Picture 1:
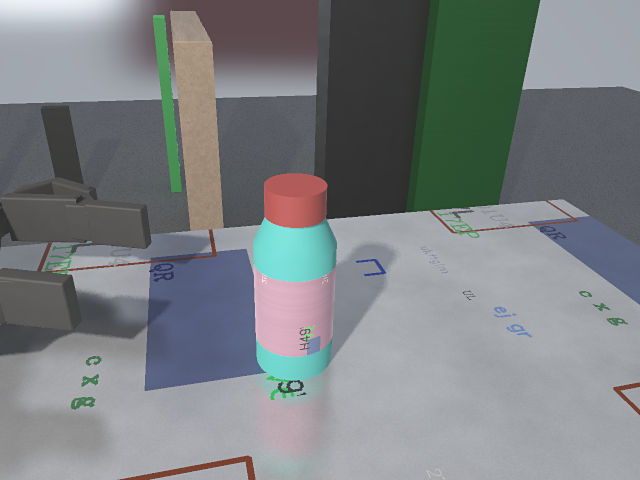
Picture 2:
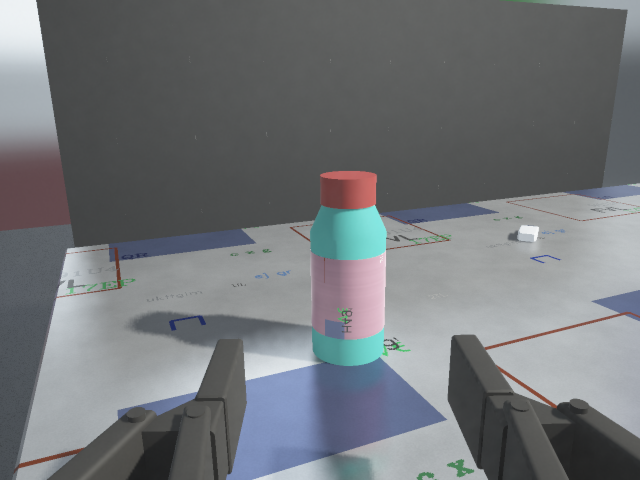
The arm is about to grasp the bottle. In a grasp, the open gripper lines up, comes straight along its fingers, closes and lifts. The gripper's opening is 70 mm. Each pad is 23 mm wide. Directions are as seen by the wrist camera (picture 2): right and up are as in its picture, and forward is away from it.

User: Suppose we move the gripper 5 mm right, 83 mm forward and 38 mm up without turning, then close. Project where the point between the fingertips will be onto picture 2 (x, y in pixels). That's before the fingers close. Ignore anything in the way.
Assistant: [347, 252]

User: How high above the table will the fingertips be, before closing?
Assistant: 57 mm

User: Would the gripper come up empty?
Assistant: No
